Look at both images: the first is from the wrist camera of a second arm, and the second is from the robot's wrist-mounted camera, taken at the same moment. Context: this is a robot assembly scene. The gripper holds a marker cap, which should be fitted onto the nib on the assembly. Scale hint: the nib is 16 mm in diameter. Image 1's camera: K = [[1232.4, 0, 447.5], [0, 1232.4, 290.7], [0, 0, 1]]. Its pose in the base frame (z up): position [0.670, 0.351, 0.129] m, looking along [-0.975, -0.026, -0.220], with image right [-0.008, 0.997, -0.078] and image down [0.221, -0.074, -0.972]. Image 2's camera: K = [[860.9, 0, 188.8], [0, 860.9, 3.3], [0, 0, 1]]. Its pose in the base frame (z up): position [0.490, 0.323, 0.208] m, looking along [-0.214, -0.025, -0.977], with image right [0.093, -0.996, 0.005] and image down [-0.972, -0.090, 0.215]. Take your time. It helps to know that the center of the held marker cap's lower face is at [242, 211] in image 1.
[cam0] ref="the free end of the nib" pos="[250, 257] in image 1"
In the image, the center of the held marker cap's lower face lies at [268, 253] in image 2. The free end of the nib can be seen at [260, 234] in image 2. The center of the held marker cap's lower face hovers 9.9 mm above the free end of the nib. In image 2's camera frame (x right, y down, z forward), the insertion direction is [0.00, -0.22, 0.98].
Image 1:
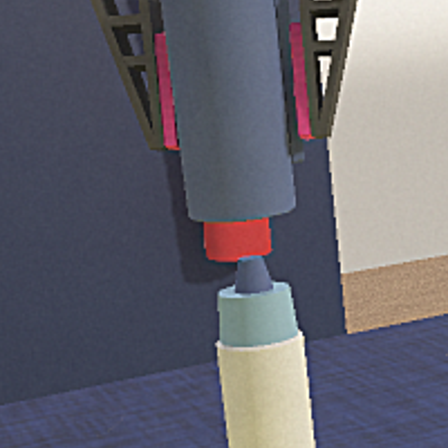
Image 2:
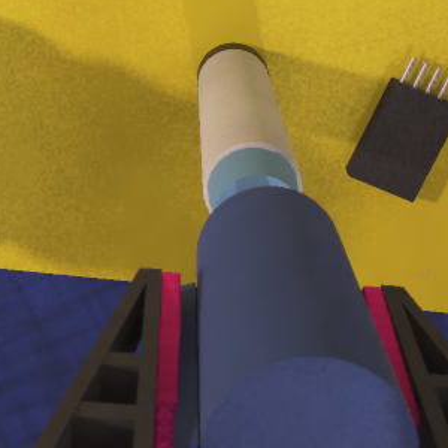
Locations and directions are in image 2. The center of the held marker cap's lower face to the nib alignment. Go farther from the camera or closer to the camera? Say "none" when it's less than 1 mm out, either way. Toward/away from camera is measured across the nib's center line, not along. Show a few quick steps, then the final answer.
Image 2: leading end at [268, 253], nib at [260, 234]
Image 1: leading end at [242, 211], nib at [250, 257]
Let g be the gap along the axis, d the offset away from image 2's camera, and s the offset to the right in image 2
s ≈ 0.6 mm
In image 2 it looks 2.8 mm out along the axis: 0.47 g + 0.88 d = 2.8
In image 1 it looks 9.4 mm out along the axis: 0.98 g + 0.18 d - 0.02 s = 9.4
Solving: g = 10.0 mm, d = -2.2 mm
So: farther
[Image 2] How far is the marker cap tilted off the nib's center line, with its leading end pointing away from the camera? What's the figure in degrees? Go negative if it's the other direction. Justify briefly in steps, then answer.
If it were straight, the marker cap would be seen about 29° from end-on
It's seen about 26° from end-on
Its rear end leans 29 - 26 = 3° closer to the camera, so its leading end points farther from the camera
So: +3
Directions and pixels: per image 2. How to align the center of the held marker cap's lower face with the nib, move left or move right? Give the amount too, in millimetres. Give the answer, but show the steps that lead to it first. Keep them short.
Leading end at [268, 253], nib at [260, 234]
Gap along the axis ≈ 9.9 mm
Pushed straight on, it lands at [262, 222]
Its miss has a component of 3.8 px right
Scale that way ≈ 6.35 px/mm
Offset = 3.8 / 6.35 = 0.6 mm
So: left, 0.6 mm
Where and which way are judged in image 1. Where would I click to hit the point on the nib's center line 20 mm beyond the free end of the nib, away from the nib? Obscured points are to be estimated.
[238, 159]
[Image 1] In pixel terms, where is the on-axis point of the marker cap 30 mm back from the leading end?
[224, 58]
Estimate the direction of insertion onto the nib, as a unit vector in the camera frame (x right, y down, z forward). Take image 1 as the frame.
[0.08, 0.97, 0.22]
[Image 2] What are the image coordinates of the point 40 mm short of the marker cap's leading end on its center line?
[305, 434]
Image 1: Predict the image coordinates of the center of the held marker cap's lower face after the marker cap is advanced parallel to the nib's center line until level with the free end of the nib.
[248, 260]
